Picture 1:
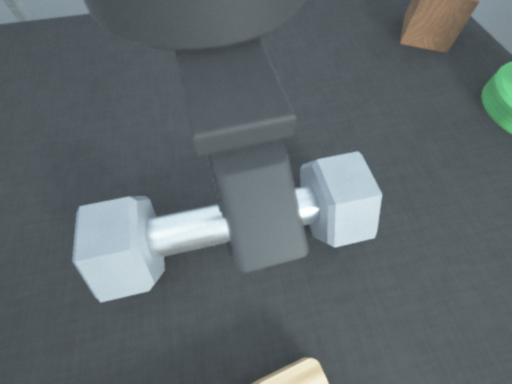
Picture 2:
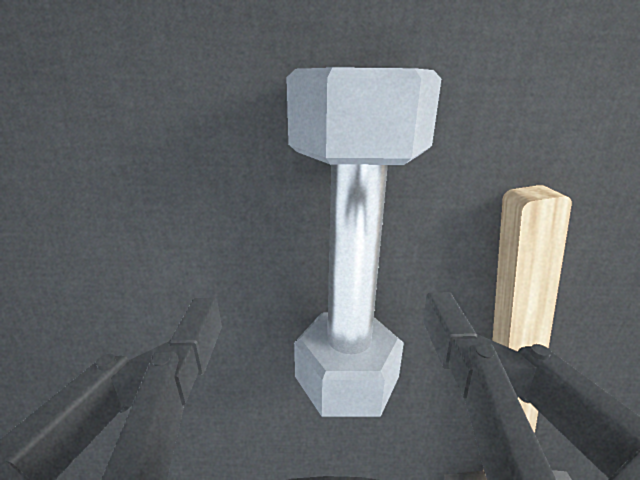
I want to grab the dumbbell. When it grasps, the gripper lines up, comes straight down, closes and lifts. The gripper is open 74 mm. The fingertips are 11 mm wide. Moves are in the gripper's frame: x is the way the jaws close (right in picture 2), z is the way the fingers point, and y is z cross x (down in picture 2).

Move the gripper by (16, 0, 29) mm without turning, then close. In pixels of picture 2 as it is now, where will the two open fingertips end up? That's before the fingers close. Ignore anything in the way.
(274, 270) and (443, 266)

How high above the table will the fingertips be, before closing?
42 mm

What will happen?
The fingers miss it, and close on air.

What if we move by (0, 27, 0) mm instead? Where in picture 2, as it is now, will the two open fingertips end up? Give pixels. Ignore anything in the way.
(229, 369) and (416, 364)

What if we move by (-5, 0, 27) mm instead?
(225, 274) and (395, 270)

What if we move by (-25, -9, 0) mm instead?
(145, 292) and (356, 287)

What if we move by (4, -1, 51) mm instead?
(253, 247) and (402, 244)

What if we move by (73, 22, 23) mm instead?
(402, 318) and (566, 314)

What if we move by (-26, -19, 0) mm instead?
(135, 269) and (353, 263)

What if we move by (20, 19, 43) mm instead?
(287, 290) and (436, 287)

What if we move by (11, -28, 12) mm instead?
(248, 228) and (454, 223)
